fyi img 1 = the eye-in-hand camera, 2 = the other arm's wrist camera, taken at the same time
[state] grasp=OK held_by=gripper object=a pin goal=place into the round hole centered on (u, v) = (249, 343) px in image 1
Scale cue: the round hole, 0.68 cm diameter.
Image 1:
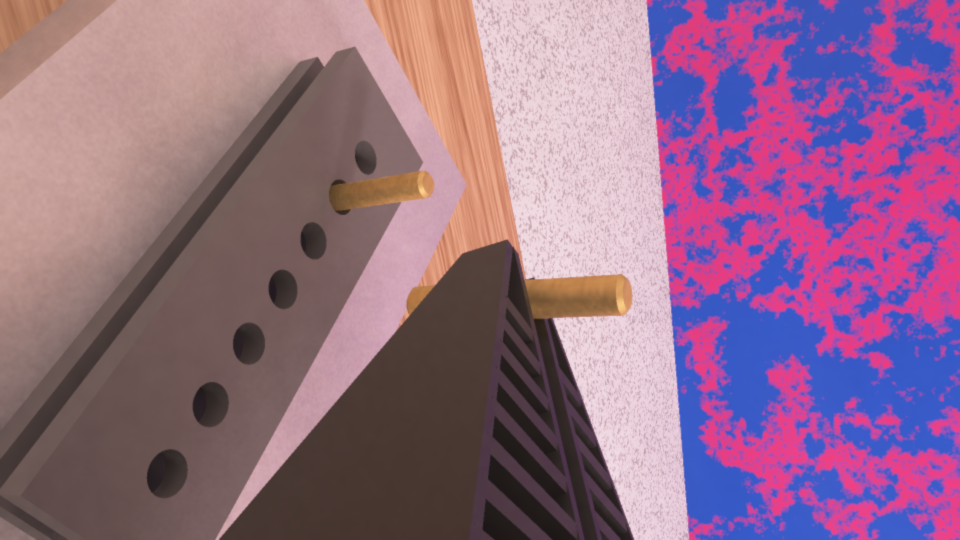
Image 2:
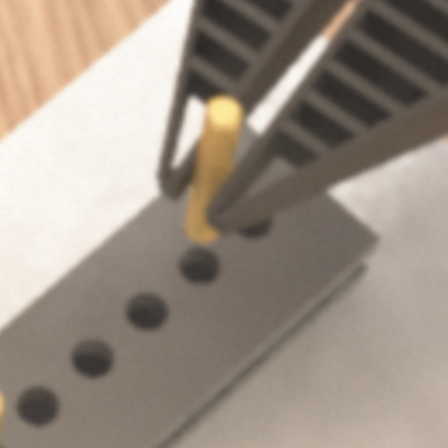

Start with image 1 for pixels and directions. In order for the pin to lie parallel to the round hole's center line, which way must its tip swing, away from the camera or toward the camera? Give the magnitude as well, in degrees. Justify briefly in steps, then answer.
If it were straight, the pin would be seen about 55° from end-on
It's seen about 57° from end-on
Its back end leans 57 - 55 = 2° away from the camera, so its tip points toward the camera
Answer: 2° away

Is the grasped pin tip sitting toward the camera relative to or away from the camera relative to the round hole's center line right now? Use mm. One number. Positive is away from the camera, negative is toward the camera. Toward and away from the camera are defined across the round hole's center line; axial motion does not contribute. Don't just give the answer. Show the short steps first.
Image 1: tip at [414, 304], round hole at [249, 343]
Image 2: tip at [202, 229], round hole at [146, 311]
Let g be the gap along the axis, d the offset away from image 1's camera, and s the offset downward in image 1
s ≈ -4.5 mm
In image 1 it looks 21.1 mm out along the axis: 0.68 g + 0.73 d + 0.02 s = 21.1
In image 2 it looks 4.8 mm across the axis (right is positive): -0.99 d - 0.16 s = 4.8
Solving: g = 35.6 mm, d = -4.1 mm
Answer: -4.1

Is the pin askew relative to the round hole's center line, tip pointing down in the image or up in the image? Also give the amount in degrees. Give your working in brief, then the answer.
Tip at [414, 304]
20 mm back along its center line: [551, 298]
If it were straight, that would be at [548, 296]
The difference has a component of 1.9 px down in the image
At about 8.18 px/mm, that's 1.9 / 8.18 = 0.2 mm
Its back end leans asin(0.2 / 20) = 1° that way, so its tip points up in the image
Answer: 1° up

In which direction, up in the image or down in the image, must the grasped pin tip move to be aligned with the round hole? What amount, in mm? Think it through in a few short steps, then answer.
Tip at [414, 304], round hole at [249, 343]
Gap along the axis ≈ 35.5 mm
Pushed straight in, it lands at [228, 316]
Its miss has a component of 28.3 px up in the image
Scale that way ≈ 6.31 px/mm
Offset = 28.3 / 6.31 = 4.5 mm
Answer: 4.5 mm down
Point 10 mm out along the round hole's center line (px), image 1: [295, 341]
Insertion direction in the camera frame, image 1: [-0.87, 0.07, 0.49]
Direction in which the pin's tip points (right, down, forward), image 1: [-0.89, 0.06, 0.45]
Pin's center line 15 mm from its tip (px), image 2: [212, 173]
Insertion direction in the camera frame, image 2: [0.02, 0.37, 0.93]
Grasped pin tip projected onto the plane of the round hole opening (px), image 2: [172, 339]
